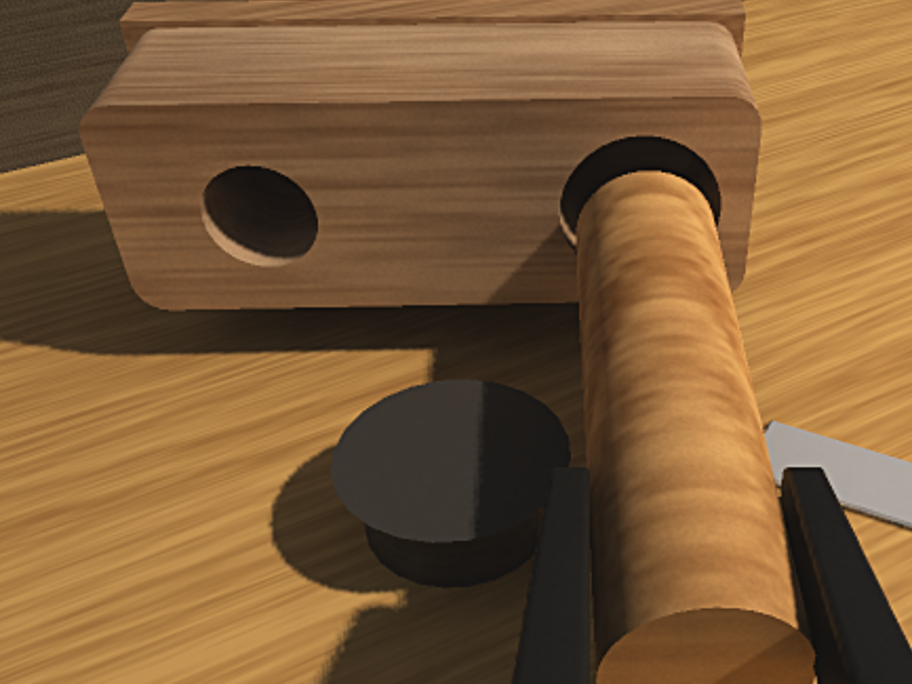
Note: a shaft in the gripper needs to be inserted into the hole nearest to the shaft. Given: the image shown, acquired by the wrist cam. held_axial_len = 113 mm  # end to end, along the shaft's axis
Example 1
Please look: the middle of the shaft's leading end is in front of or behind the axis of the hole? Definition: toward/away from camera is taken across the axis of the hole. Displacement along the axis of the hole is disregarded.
behind
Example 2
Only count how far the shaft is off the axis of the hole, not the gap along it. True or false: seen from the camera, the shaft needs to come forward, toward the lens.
True
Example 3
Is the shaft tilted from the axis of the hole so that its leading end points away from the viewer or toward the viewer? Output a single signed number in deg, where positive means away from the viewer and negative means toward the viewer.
0
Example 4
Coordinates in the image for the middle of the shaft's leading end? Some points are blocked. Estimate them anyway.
[645, 234]
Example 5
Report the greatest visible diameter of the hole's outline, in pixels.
162
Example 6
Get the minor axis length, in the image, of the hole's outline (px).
142
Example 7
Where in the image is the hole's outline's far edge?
[649, 278]
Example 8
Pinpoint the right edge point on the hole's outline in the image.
[720, 198]
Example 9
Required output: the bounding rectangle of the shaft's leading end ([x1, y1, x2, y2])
[576, 171, 714, 291]
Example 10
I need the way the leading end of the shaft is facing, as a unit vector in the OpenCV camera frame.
[-0.03, -0.67, 0.74]
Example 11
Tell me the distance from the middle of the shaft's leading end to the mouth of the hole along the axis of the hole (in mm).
1.7
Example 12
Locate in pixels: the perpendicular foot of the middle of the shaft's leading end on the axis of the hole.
[640, 215]
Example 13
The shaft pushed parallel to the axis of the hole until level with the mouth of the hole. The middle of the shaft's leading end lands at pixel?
[644, 230]
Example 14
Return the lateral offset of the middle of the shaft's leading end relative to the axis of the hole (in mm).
4.7
